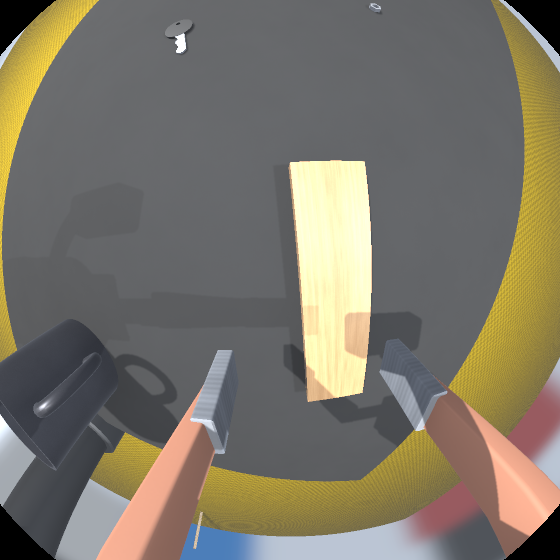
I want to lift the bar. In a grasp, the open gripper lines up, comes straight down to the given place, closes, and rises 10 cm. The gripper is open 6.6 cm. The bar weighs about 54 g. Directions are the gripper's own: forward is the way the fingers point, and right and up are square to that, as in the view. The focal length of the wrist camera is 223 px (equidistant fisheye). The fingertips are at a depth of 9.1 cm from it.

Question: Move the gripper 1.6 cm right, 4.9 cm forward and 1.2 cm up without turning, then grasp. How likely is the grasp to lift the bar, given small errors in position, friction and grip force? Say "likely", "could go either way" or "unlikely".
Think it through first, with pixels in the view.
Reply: Open fingertips: (272, 302) and (374, 297)
Their height above the table: 0.7 cm
Way in: clear.
The fingers overlap it by 0.6 cm from their tips.
Width at the pads: 4.3 cm
Once gripped, the pads press on it head-on.
Weight: about 54 g
Center of mass: (335, 296), 0.2 cm horizontally from the middle of where it's gripped
The pads can hold that.
Answer: likely
